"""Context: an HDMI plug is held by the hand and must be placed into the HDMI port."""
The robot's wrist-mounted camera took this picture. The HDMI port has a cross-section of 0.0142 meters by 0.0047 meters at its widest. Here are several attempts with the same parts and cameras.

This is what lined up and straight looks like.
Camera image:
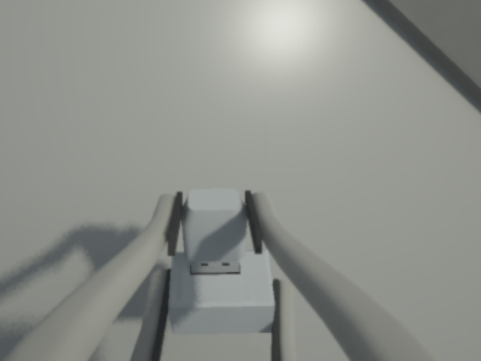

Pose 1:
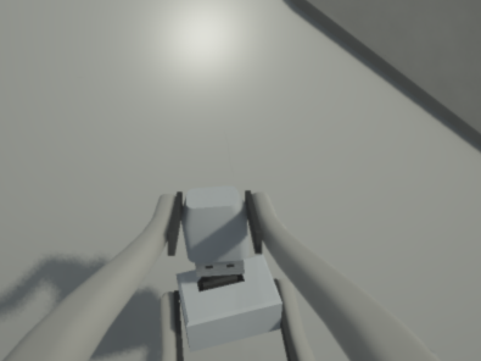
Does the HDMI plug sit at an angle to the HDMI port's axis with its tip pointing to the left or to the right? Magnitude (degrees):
3° right
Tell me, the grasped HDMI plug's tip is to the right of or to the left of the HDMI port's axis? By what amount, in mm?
0.3 mm right
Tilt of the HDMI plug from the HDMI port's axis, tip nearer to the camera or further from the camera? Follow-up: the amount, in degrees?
2° nearer
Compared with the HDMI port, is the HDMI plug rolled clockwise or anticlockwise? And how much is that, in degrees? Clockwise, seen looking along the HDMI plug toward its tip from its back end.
13° clockwise
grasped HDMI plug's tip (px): (220, 269)
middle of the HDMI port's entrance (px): (220, 279)
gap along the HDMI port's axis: 11.6 mm

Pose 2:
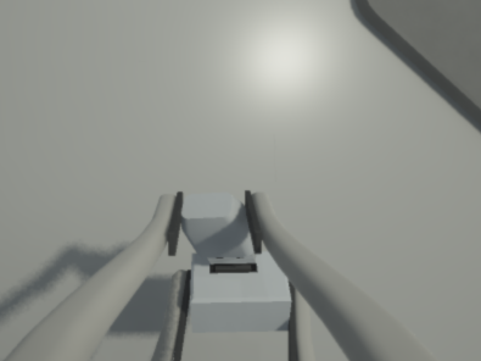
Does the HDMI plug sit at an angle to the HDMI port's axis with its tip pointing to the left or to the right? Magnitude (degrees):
14° right
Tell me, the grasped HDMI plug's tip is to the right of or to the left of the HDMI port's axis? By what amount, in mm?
0.1 mm right
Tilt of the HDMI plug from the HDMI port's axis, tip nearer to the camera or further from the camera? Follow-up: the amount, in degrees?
14° further
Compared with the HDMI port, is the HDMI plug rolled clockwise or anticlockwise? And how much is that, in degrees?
9° clockwise
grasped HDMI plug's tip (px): (233, 256)
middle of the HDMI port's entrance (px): (233, 265)
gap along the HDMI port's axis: 6.4 mm

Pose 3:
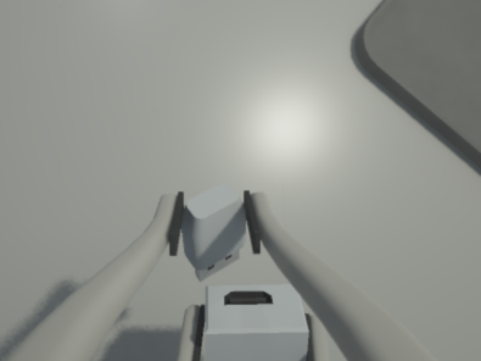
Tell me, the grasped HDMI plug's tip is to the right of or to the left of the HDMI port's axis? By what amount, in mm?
9.7 mm left
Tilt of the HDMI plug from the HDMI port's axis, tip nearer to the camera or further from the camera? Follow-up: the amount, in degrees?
15° further
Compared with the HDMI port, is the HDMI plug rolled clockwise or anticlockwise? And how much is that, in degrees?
32° anticlockwise
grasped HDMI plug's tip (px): (216, 265)
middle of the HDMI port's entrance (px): (248, 297)
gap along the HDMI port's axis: 12.7 mm

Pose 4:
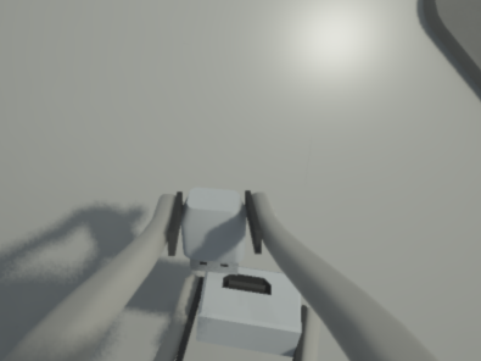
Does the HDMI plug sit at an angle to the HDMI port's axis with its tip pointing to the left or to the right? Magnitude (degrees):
4° right
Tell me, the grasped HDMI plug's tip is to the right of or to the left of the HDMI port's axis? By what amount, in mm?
10.4 mm left
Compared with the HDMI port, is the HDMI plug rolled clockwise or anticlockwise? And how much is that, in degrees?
1° anticlockwise
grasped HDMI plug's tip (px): (214, 266)
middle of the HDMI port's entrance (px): (247, 283)
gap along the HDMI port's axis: 6.5 mm

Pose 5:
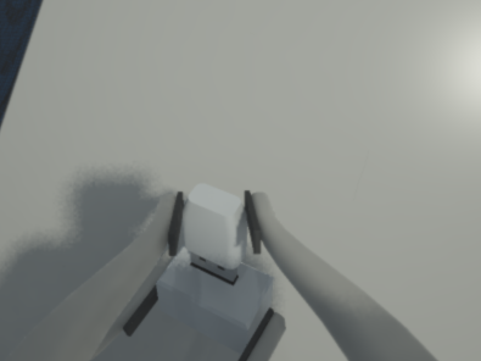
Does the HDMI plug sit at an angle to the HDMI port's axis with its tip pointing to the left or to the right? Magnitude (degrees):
0°
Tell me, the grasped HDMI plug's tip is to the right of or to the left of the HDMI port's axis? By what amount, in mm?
0.1 mm right
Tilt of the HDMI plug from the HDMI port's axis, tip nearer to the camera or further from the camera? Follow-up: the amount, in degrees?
0°
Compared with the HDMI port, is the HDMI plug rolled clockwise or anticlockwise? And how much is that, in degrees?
0°
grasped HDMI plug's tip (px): (215, 266)
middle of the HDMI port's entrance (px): (215, 268)
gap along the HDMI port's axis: 0.9 mm

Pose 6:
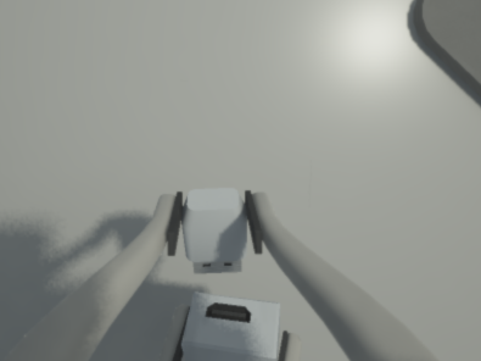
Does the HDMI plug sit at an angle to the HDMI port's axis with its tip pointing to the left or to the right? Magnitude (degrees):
2° left
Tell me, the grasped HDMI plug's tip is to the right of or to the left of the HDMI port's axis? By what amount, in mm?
1.7 mm left
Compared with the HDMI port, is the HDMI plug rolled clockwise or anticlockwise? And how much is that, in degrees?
11° anticlockwise
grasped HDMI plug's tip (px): (217, 266)
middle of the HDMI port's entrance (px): (228, 312)
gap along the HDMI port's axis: 24.9 mm

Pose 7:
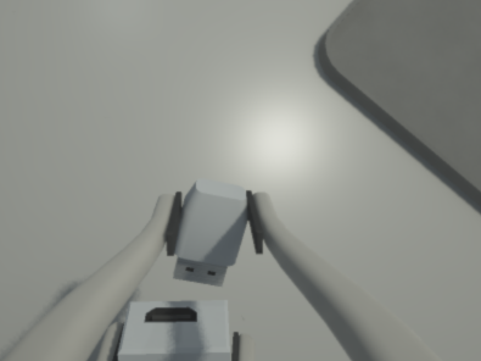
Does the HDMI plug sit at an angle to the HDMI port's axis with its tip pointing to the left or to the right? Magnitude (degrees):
14° left
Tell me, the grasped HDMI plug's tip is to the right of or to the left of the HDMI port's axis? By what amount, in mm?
8.1 mm right
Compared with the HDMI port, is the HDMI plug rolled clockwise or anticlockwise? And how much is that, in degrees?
0°
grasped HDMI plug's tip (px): (197, 277)
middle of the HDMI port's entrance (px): (171, 314)
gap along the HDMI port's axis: 11.2 mm
